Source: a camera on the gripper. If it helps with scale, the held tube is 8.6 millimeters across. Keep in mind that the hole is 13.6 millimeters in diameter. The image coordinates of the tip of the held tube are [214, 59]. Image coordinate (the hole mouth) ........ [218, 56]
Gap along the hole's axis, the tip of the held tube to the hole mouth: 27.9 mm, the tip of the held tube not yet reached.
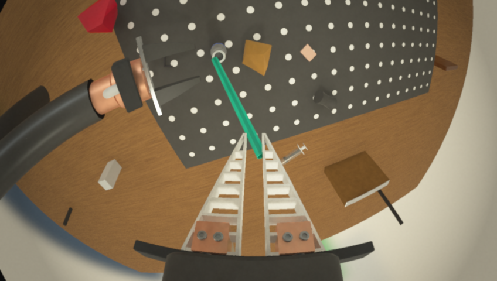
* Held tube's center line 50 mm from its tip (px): [224, 80]
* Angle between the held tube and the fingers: 29.9°
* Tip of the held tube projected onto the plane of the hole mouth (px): [215, 56]
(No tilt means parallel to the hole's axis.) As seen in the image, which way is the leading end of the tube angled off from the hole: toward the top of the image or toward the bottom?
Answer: top
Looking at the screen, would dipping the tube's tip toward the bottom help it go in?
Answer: Yes
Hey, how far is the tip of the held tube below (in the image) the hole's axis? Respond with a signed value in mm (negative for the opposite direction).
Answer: -1.1
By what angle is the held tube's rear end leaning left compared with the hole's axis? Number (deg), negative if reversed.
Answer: -12.1
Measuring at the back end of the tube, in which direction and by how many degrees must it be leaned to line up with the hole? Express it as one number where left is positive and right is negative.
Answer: +12.1°
